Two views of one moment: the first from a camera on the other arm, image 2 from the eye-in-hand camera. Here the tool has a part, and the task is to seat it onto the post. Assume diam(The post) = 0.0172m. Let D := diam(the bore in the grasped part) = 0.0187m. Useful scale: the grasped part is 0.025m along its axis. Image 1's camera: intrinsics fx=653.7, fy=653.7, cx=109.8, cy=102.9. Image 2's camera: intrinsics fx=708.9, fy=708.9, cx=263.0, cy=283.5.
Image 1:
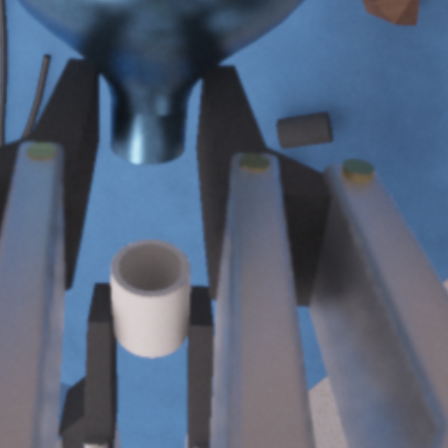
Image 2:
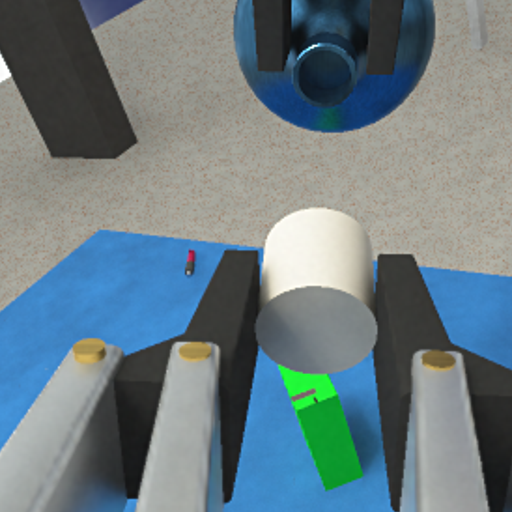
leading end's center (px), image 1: (150, 266)
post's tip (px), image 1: (147, 146)
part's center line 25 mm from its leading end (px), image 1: (151, 324)
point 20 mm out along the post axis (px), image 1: (143, 219)
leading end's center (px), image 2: (318, 252)
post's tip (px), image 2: (324, 77)
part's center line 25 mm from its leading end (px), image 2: (315, 331)
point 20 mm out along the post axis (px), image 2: (319, 102)
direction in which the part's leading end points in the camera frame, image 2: [0.08, -0.64, 0.76]
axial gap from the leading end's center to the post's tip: 52.1 mm
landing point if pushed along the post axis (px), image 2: (330, 157)
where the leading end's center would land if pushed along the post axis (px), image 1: (159, 105)
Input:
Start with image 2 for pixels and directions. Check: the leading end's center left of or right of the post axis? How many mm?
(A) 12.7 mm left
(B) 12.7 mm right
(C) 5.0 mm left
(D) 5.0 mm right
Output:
D
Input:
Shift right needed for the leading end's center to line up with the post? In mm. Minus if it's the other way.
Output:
-5.0
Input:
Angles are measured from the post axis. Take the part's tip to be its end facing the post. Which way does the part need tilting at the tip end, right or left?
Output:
Right
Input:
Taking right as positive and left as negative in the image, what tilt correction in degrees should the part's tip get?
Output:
4°
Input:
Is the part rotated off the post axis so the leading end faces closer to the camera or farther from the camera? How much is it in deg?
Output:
closer, 6°
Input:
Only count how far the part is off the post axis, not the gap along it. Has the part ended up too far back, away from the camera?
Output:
Yes
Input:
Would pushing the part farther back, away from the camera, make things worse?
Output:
Yes
